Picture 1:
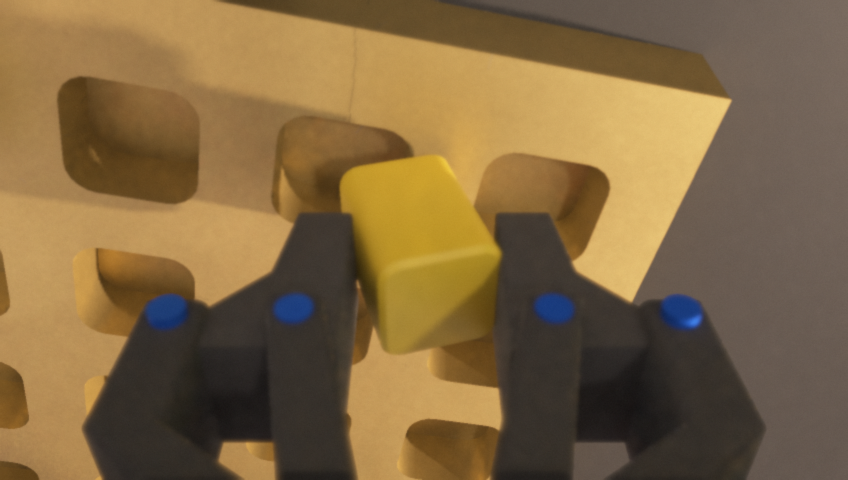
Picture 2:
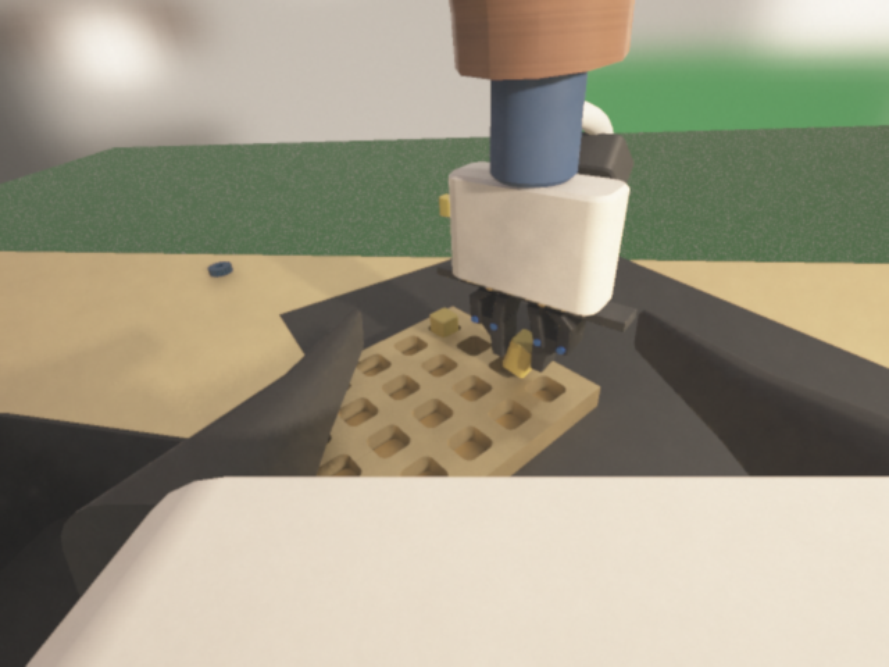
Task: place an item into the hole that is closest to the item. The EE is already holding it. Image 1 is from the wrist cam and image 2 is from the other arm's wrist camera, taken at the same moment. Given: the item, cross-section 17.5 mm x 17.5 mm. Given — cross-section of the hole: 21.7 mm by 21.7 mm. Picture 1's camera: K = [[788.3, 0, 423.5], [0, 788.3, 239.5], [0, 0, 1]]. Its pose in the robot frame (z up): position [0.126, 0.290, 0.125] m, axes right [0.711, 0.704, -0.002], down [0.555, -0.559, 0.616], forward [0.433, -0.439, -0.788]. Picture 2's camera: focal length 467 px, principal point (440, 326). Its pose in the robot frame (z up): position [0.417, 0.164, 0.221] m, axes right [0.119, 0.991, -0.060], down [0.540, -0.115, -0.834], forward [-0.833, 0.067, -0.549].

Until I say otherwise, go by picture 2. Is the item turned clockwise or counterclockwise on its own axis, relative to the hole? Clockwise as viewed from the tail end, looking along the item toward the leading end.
Counterclockwise
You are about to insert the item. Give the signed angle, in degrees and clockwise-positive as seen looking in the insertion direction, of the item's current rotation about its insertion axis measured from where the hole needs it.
-11°
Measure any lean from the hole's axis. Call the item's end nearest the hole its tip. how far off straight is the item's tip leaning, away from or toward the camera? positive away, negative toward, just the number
+9°
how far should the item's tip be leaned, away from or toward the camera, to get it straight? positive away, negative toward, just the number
-9°
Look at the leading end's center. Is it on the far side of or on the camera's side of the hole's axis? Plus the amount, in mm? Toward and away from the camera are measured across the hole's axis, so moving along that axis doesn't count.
Camera's side, 5.9 mm
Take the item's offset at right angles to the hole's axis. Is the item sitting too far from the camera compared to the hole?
No
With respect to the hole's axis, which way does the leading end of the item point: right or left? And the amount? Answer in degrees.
Left, 15°
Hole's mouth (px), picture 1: (339, 179)
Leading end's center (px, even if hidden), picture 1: (394, 204)
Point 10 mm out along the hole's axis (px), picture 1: (334, 214)
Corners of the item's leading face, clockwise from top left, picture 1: (343, 170), (442, 154), (440, 234), (349, 251)
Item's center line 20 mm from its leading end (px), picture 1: (431, 282)
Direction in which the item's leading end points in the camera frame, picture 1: [-0.29, -0.59, 0.75]
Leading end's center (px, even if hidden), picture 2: (517, 365)
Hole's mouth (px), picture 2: (507, 365)
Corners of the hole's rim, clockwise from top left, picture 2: (485, 365), (506, 352), (529, 365), (508, 379)
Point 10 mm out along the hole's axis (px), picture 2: (507, 354)
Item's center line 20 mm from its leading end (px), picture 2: (526, 345)
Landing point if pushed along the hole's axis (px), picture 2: (517, 371)
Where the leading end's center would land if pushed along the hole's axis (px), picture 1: (395, 187)
